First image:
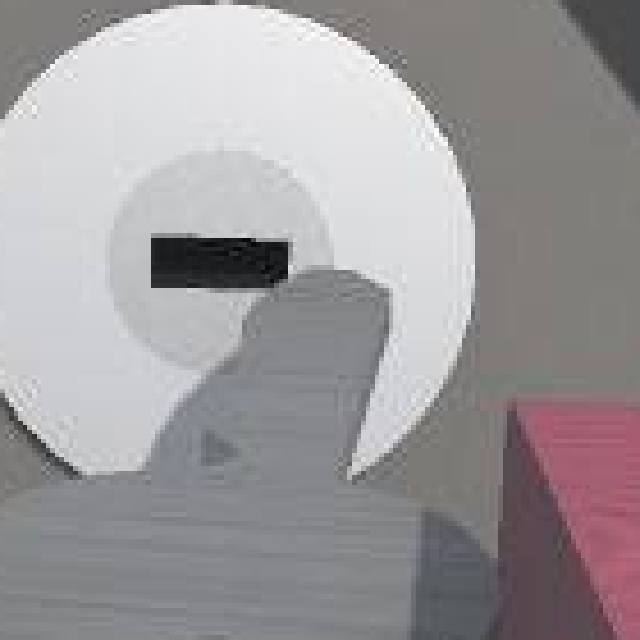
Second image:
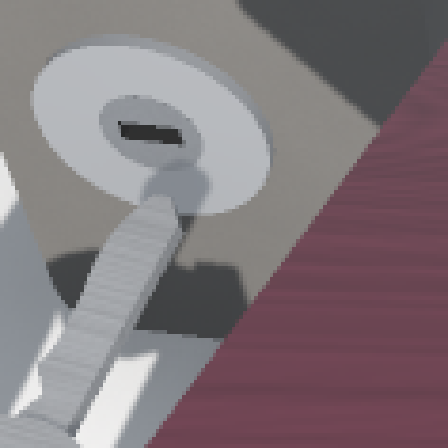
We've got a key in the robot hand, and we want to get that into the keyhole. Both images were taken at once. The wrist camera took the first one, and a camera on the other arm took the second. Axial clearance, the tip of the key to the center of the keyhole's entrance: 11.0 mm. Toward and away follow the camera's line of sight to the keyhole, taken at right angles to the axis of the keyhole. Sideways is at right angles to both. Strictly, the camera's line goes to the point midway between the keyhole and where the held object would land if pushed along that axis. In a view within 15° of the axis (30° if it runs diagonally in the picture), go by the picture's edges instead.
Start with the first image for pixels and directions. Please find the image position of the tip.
[330, 288]
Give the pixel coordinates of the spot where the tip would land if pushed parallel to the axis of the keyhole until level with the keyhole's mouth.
[325, 258]
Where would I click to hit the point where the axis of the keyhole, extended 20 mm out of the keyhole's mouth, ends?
[218, 321]
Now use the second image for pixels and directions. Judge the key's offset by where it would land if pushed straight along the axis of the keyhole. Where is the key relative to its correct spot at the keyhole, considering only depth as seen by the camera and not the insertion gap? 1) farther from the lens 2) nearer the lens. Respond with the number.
2
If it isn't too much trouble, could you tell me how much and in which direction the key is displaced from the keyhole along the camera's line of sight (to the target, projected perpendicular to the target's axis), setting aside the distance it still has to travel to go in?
3.5 mm toward the camera
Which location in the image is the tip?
[165, 201]
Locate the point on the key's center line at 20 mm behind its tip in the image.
[84, 346]
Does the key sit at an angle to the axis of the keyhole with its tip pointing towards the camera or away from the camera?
towards
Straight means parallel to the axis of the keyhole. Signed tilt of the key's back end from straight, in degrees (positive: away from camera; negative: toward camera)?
+13°
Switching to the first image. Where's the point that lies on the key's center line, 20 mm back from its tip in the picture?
[283, 422]
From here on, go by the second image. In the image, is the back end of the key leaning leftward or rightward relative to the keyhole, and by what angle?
Leftward, 2°
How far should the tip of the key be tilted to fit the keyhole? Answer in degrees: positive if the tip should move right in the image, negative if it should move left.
-2°
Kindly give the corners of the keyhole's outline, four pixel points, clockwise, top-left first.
[117, 121], [179, 128], [184, 145], [123, 138]
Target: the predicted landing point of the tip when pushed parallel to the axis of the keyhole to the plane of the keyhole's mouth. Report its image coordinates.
[197, 136]
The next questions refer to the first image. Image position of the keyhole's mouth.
[220, 263]
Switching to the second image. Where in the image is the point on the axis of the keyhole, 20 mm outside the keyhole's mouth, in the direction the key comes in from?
[87, 255]
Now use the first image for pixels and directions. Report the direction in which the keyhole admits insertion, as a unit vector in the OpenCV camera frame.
[-0.04, -0.25, 0.97]
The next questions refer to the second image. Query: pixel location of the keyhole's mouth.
[151, 133]
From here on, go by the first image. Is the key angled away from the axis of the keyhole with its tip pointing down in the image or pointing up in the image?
up
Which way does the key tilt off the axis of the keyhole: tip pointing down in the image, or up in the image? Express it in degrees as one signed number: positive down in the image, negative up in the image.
-10
